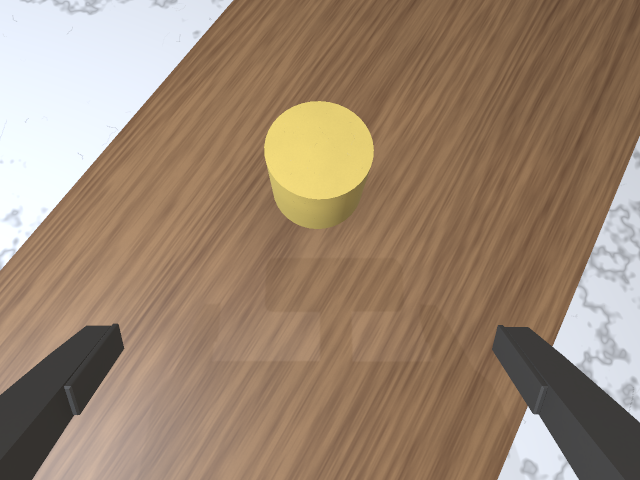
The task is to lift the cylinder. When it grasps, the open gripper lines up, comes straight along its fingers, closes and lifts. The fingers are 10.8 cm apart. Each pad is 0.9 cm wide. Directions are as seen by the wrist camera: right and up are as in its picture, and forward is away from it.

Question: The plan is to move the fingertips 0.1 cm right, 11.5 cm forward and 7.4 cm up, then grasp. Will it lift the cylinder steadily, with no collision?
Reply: Yes.
